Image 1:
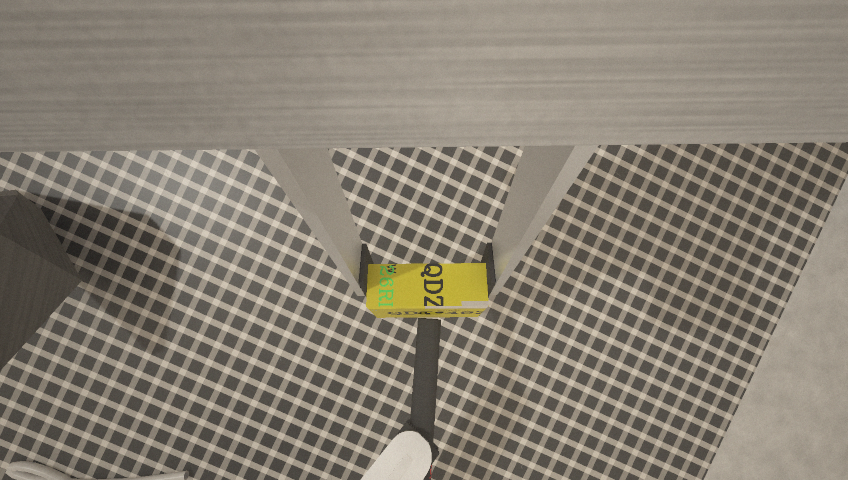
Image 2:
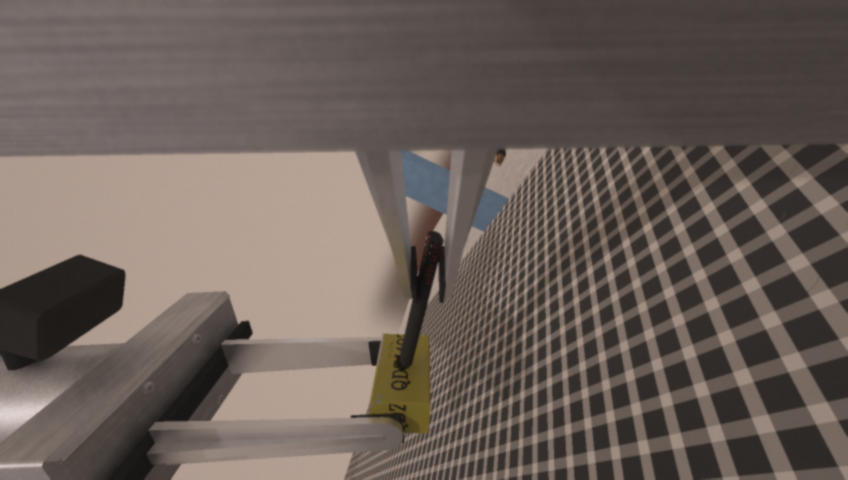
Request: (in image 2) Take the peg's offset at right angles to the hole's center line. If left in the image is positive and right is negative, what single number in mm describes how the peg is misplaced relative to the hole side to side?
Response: -1.3 mm
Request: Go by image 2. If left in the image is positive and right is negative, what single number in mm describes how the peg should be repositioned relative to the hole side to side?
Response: +1.3 mm
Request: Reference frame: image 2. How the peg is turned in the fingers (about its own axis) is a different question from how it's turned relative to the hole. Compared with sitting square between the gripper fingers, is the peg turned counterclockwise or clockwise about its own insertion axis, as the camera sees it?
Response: Counterclockwise
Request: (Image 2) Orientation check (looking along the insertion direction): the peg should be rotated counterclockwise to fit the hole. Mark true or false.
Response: False
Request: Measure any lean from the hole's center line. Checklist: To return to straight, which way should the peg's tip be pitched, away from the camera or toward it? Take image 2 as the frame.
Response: The tip should be pitched 5° toward the camera.
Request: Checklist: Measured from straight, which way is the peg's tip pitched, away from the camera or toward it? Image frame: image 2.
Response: The tip is pitched 5° away from the camera.
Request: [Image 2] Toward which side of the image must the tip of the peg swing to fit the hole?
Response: Right
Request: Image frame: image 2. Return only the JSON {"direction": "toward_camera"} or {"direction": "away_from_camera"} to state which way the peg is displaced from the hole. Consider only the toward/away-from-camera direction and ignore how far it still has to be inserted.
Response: {"direction": "toward_camera"}
